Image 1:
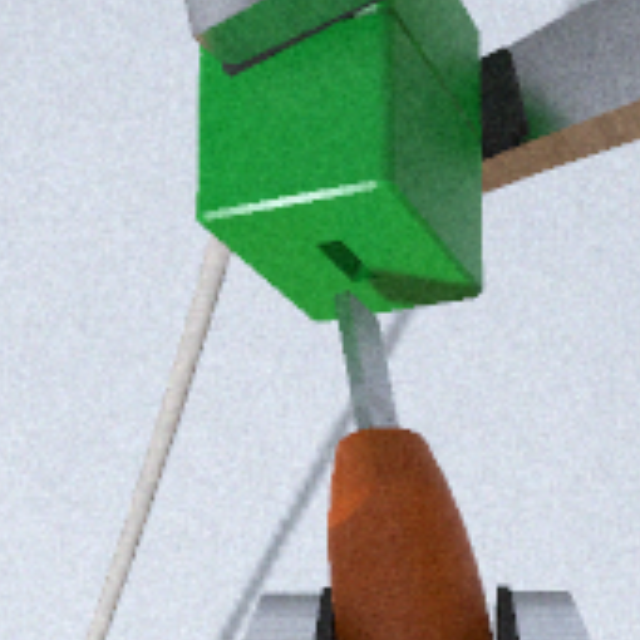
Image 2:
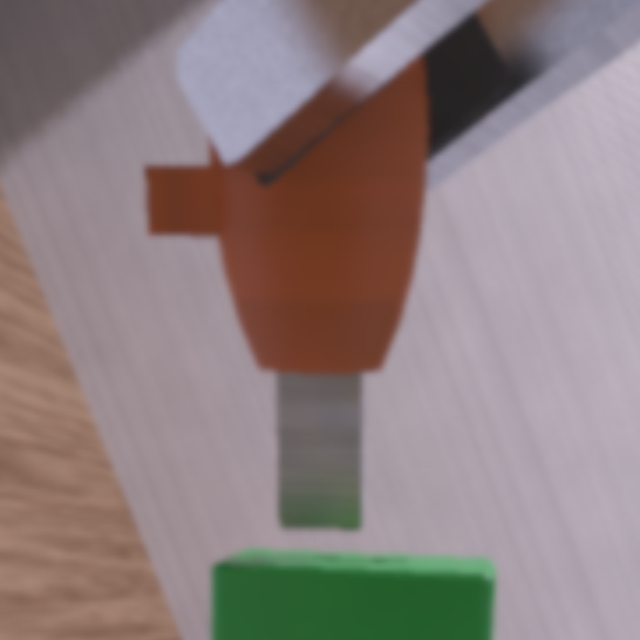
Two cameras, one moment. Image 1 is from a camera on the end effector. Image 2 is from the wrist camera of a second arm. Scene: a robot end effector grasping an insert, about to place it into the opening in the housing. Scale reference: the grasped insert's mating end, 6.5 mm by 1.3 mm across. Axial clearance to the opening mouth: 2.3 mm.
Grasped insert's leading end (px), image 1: [356, 307]
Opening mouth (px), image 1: [347, 261]
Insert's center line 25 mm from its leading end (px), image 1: [410, 606]
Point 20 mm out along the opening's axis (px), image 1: [347, 511]
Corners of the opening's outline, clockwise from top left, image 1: [314, 244], [341, 239], [379, 278], [354, 282]
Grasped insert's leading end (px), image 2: [321, 527]
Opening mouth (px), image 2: [360, 560]
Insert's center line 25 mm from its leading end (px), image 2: [318, 178]
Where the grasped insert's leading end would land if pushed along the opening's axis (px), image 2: [320, 557]
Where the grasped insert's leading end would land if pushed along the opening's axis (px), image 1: [356, 279]

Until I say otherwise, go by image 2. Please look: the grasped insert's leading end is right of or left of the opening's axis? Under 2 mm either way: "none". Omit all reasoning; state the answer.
Left

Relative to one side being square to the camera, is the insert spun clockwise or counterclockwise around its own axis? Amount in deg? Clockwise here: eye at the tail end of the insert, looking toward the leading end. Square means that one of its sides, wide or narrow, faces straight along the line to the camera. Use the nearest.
Clockwise, 7°

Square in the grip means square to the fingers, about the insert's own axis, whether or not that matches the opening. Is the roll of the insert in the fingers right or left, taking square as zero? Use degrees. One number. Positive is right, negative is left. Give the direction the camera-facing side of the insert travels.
21

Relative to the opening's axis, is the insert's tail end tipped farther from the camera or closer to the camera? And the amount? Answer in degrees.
Closer, 10°

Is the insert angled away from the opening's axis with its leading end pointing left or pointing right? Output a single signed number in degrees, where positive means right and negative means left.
2

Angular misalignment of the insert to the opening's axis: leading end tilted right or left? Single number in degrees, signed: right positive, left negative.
2

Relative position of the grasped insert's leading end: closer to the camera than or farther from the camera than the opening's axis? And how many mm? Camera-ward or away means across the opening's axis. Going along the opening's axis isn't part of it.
Farther, 0.9 mm

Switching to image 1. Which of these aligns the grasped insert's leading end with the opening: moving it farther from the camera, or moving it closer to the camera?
Closer

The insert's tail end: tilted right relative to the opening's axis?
Yes
